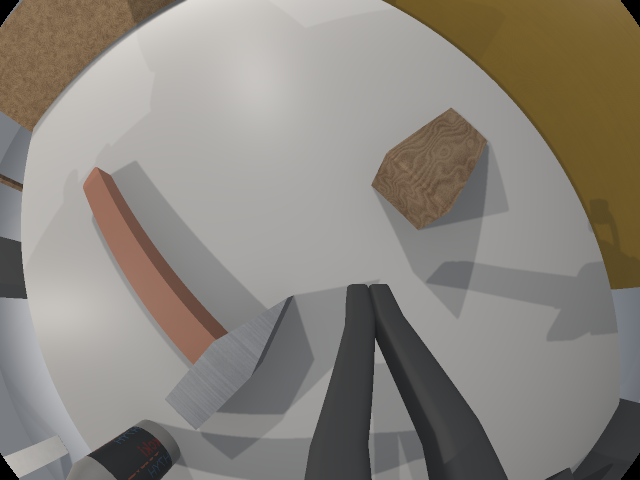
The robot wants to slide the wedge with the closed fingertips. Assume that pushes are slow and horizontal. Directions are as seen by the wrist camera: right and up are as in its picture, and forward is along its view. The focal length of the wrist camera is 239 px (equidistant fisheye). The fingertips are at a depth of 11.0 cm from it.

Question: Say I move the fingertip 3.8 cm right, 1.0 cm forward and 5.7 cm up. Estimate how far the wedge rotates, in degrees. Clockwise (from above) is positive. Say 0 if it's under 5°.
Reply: 0

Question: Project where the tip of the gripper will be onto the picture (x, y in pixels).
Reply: (429, 184)

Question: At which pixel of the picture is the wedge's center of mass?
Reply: (435, 162)

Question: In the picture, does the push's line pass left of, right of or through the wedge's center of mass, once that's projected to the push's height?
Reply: Through it
